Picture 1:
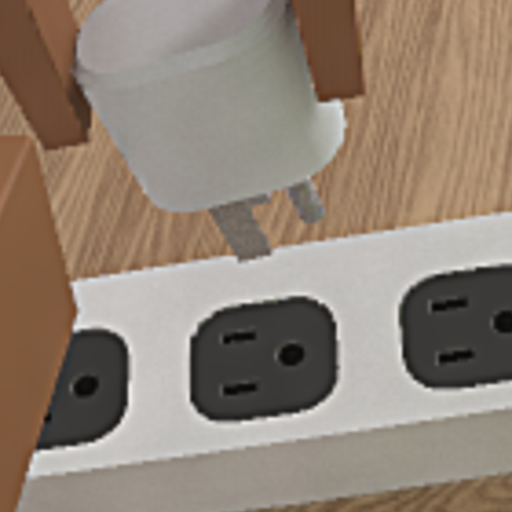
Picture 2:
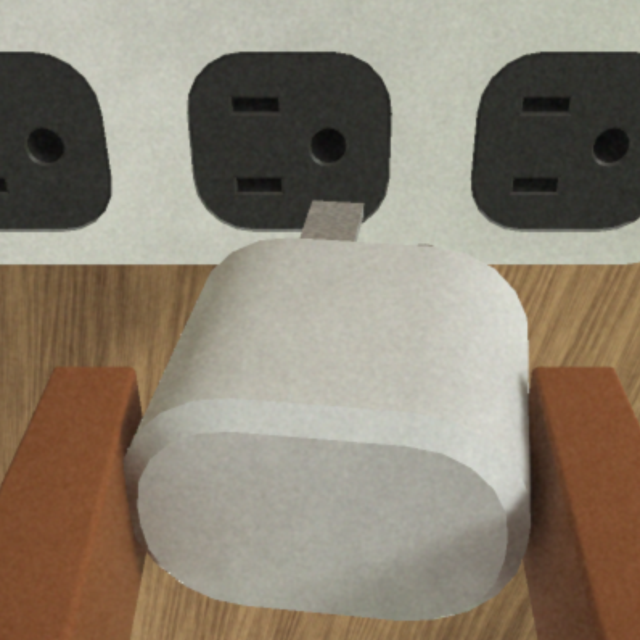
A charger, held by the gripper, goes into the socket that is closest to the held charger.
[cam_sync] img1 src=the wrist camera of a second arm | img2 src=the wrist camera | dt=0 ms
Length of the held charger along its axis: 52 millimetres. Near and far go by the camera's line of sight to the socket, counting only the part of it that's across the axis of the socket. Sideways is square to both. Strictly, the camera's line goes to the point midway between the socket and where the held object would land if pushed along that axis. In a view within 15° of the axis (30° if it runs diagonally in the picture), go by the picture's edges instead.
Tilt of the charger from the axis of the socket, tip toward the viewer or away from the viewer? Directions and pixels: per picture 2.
away

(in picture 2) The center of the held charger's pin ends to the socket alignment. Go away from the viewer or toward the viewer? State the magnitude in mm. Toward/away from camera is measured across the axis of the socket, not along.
2 mm away

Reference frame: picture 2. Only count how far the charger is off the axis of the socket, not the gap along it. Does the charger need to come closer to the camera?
No.

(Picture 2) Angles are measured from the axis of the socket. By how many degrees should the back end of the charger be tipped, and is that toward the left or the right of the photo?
8°, toward the right.

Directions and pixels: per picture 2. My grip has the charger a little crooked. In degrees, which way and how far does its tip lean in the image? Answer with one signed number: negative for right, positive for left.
-8°

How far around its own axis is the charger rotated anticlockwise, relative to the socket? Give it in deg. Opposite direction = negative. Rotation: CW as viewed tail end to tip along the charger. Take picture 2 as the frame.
0

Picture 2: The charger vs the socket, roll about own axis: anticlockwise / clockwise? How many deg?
0°

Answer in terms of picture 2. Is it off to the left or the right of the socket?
right

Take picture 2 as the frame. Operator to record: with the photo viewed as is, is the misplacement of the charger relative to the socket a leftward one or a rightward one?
Rightward

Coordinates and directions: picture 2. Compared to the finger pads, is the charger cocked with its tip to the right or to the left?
right
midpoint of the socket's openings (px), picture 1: x=262, y=358
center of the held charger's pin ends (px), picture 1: x=282, y=223
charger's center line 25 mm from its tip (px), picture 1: x=233, y=130
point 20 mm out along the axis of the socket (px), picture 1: x=239, y=300
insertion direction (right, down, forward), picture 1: [0.08, 0.57, 0.82]
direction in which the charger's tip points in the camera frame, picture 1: [0.21, 0.57, 0.79]
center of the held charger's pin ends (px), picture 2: x=378, y=256
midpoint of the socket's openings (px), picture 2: x=290, y=146
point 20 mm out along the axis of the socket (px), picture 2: x=286, y=207
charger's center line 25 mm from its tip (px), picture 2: x=355, y=363
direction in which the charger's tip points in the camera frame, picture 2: [0.13, -0.64, 0.76]
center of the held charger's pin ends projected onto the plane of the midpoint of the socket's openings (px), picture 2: x=370, y=133
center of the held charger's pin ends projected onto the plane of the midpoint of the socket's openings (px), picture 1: x=321, y=340
